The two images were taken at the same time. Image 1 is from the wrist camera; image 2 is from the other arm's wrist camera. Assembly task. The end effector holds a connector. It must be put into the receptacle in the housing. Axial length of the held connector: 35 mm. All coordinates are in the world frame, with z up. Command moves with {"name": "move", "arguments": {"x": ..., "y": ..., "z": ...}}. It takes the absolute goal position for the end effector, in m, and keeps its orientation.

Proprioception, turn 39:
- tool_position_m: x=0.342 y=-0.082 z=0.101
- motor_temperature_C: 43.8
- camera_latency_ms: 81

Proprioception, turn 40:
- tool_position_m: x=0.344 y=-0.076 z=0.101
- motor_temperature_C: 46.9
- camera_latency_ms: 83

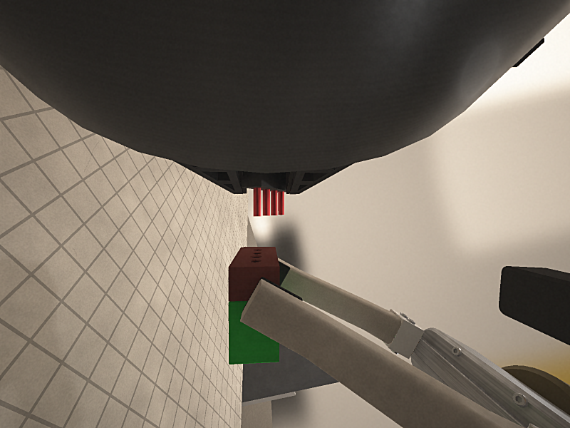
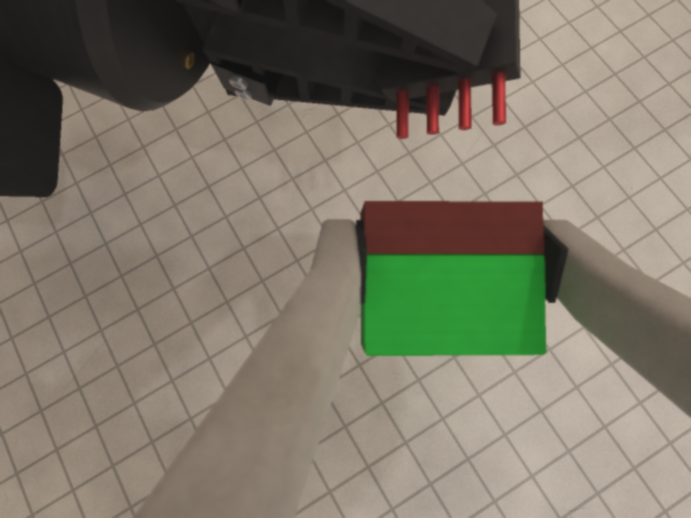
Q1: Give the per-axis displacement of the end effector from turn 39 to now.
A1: x=0.002 y=0.006 z=0.000
